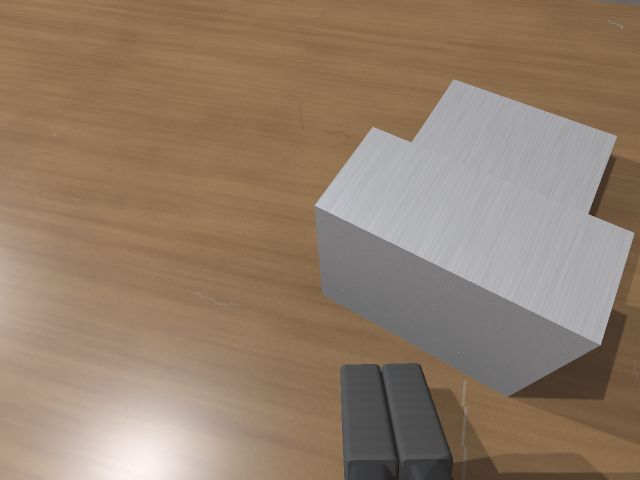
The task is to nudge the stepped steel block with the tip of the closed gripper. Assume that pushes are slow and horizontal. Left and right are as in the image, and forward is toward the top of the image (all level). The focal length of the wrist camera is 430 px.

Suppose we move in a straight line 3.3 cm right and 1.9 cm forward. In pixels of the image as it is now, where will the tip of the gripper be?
[506, 310]

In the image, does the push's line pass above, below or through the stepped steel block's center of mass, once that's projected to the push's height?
Below it

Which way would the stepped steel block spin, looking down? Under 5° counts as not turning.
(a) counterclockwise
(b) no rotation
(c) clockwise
a
